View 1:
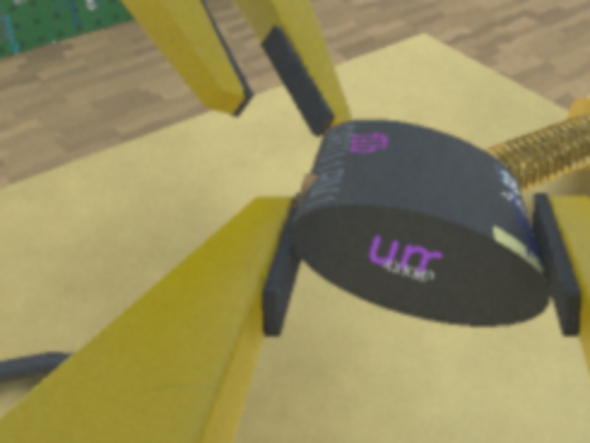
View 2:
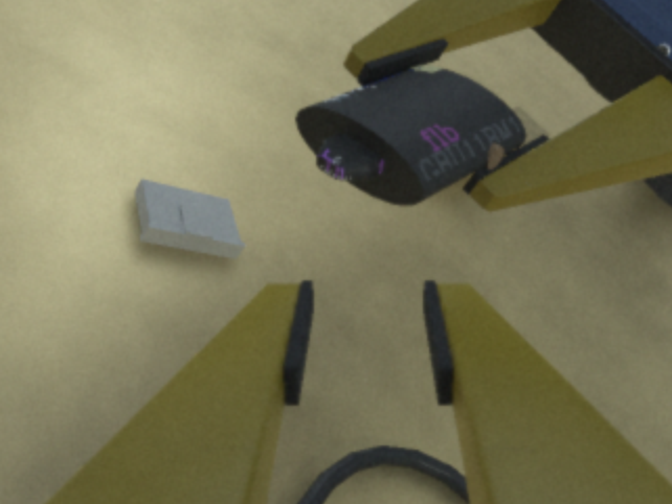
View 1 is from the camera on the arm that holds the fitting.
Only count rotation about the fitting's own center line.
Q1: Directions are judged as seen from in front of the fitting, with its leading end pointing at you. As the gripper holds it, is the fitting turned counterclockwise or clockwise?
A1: Counterclockwise

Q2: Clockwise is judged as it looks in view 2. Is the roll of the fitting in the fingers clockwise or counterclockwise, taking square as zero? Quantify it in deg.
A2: 17° counterclockwise

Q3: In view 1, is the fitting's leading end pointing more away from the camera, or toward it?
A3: Away
